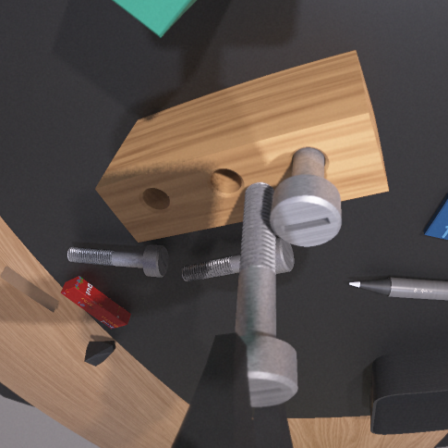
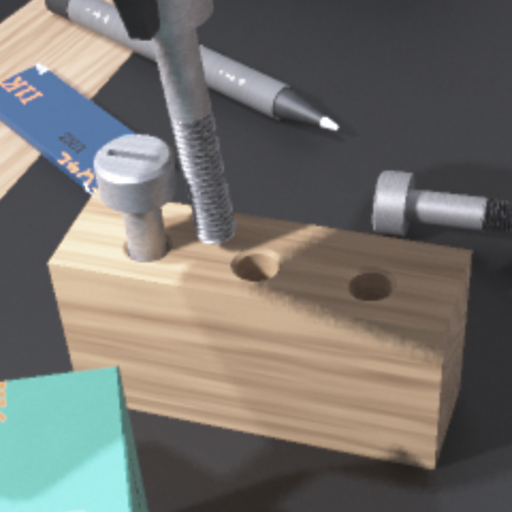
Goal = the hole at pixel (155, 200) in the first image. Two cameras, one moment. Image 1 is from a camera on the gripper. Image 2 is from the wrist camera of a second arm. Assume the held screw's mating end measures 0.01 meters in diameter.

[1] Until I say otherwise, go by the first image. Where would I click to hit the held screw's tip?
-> (260, 193)
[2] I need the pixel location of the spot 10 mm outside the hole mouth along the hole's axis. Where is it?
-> (146, 220)
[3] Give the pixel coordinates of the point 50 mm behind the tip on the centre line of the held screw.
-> (255, 329)
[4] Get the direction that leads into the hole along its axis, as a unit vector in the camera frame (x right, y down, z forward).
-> [0.10, -0.67, 0.73]
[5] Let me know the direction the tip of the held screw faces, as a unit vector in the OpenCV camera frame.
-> [0.00, -0.65, 0.76]
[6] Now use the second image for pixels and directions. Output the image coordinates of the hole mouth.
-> (370, 283)
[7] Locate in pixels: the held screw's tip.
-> (217, 233)
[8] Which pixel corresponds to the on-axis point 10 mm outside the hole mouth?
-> (370, 250)
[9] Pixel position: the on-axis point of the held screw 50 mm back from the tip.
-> (176, 45)
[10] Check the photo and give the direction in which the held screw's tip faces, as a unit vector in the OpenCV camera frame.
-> [0.14, 0.65, 0.74]
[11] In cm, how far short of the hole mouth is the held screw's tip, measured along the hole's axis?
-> 0.41 cm
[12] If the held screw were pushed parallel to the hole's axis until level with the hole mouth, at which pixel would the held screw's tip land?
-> (218, 246)
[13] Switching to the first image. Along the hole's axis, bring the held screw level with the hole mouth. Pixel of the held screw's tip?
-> (261, 185)
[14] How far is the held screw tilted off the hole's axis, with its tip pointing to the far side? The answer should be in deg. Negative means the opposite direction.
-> 4
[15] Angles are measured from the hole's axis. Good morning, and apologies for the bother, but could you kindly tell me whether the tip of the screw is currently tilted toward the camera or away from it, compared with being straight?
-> Away
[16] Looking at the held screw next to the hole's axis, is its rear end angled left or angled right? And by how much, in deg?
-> Right, 4°
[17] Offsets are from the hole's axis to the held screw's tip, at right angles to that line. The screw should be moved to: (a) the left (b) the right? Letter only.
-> a
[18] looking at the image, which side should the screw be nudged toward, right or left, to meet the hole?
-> left
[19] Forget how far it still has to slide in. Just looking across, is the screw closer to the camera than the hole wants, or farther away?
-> closer
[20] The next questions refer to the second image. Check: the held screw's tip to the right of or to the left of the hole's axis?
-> Left
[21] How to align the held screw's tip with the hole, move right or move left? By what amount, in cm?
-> Right, 3.69 cm
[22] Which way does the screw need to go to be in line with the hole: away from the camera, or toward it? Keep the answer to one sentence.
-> It needs to go toward the camera.
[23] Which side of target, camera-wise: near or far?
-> Far.
